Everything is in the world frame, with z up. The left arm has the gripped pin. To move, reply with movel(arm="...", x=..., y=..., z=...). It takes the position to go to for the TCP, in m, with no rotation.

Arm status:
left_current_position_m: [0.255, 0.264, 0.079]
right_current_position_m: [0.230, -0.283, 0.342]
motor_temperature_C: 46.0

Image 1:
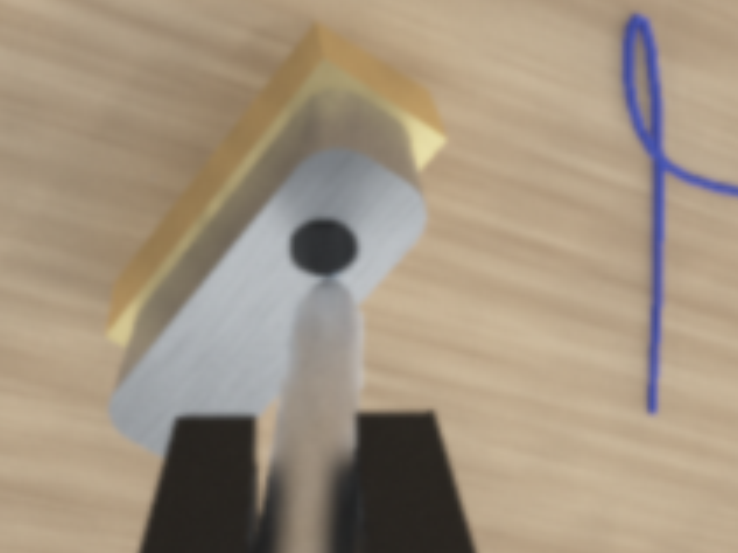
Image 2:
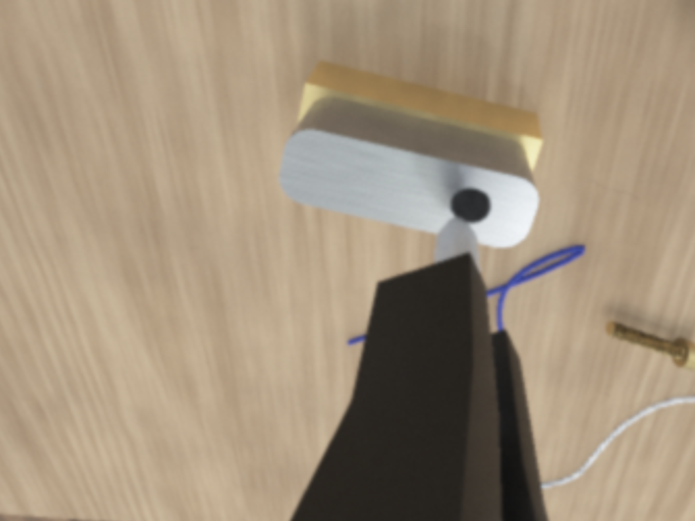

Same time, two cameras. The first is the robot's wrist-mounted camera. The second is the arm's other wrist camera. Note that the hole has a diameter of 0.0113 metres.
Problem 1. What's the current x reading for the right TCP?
0.230 m

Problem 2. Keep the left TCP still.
movel(arm="left", x=0.255, y=0.264, z=0.079)
